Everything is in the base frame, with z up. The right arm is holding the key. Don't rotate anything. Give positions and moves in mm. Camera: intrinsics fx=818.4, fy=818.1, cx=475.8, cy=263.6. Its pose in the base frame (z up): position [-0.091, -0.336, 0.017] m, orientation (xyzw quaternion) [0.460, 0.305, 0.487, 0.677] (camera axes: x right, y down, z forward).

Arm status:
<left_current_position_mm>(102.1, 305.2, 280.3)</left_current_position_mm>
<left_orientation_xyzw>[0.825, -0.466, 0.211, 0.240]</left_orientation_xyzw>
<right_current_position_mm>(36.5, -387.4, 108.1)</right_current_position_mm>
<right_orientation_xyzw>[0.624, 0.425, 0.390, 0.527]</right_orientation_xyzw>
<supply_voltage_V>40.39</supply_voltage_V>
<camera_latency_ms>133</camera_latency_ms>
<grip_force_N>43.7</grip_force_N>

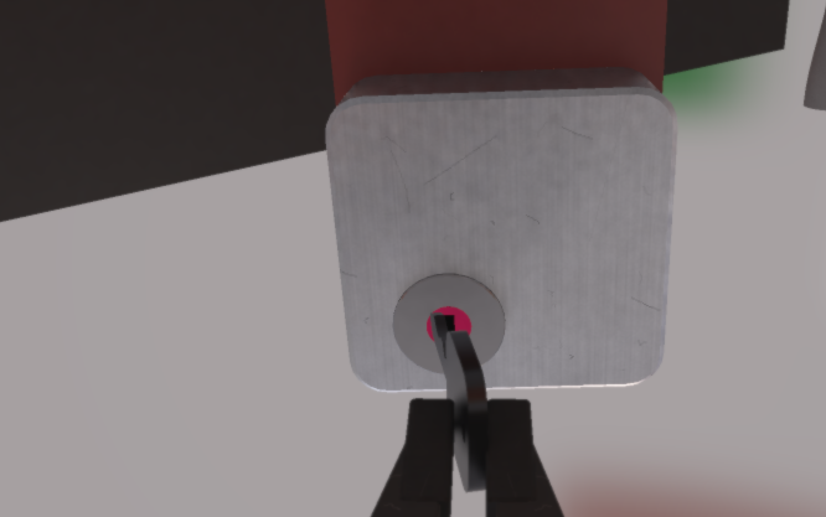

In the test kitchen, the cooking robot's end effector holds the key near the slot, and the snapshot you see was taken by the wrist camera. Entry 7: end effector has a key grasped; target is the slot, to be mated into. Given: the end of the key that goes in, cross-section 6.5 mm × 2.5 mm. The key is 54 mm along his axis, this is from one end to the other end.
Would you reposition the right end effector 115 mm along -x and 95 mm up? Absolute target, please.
(-78.5, -387.4, 203.1)
